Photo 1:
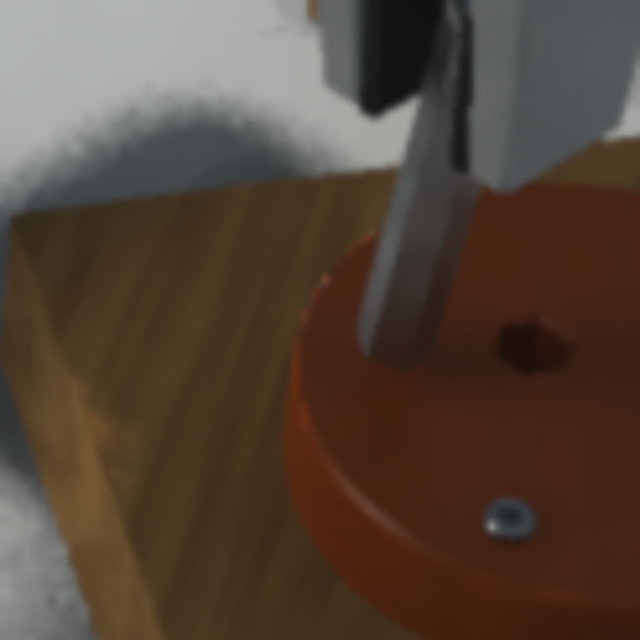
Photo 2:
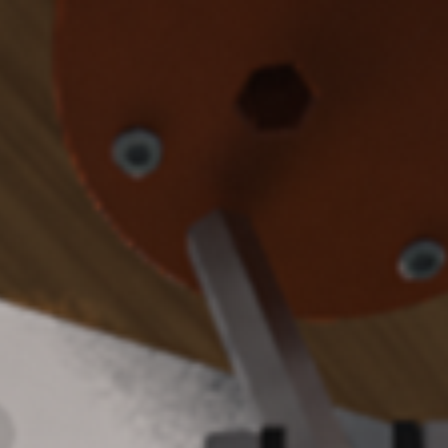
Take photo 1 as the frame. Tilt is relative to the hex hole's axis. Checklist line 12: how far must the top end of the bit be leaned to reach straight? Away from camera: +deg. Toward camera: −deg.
10°

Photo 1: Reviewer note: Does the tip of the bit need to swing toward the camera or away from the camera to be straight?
The tip needs to swing 10° toward the camera.

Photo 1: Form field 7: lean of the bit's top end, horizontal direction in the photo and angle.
Right, 5°

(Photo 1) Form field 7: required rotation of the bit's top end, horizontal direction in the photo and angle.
Left, 5°

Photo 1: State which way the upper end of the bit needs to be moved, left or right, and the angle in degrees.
Left, 5 degrees

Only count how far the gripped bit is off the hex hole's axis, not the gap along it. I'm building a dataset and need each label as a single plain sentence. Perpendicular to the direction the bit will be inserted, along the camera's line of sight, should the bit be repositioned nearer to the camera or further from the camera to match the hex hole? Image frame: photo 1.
It should be repositioned further from the camera.

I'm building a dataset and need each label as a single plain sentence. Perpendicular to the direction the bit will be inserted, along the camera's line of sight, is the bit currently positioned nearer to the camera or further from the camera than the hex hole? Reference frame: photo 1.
It is positioned nearer to the camera.

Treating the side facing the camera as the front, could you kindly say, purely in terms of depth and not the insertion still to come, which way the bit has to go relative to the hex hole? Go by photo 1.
Toward the back

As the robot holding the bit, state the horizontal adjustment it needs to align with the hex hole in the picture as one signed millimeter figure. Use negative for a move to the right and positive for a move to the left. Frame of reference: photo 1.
-14.6 mm
